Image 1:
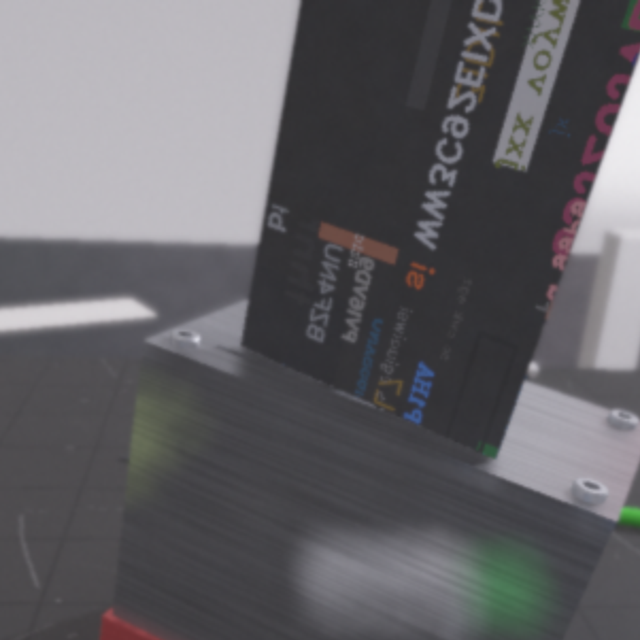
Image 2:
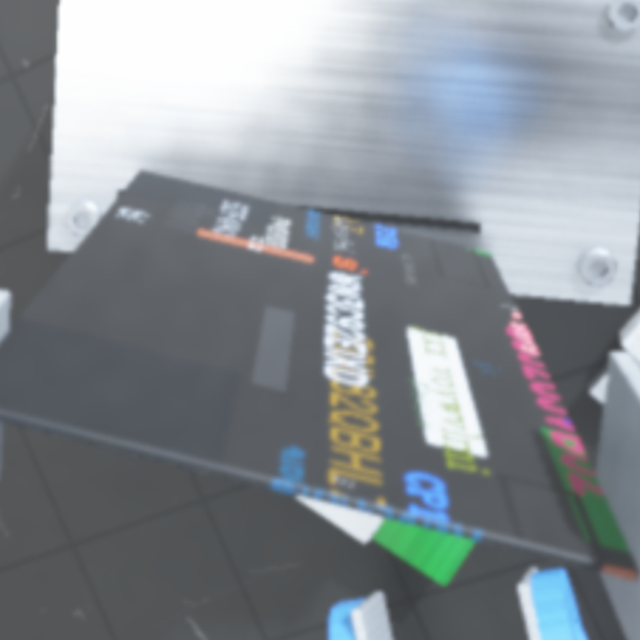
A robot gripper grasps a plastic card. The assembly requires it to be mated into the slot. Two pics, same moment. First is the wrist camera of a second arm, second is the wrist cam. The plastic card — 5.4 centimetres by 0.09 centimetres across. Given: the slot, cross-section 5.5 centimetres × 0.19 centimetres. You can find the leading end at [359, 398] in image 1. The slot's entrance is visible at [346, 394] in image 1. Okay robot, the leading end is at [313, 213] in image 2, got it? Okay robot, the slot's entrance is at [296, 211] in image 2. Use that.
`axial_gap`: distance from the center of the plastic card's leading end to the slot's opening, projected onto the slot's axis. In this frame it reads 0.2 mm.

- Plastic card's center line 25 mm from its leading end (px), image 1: [395, 259]
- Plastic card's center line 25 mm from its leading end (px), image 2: [309, 261]
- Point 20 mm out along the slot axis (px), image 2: [291, 247]
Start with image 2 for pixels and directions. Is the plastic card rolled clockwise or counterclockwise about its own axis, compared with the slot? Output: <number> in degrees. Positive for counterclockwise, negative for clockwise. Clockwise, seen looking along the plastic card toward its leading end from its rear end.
-8
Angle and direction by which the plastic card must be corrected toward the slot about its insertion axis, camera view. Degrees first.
8° counterclockwise
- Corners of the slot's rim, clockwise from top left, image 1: [215, 347], [220, 345], [490, 446], [488, 449]
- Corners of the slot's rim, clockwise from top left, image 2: [120, 189], [478, 222], [477, 234], [119, 201]
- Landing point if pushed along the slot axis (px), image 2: [313, 213]
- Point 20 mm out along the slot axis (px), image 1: [373, 285]
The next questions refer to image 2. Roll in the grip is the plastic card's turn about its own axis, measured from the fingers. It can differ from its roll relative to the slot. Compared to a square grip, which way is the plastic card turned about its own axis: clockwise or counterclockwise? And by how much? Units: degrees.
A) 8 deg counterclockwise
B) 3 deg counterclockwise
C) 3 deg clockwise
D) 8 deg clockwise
D
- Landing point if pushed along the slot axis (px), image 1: [359, 399]
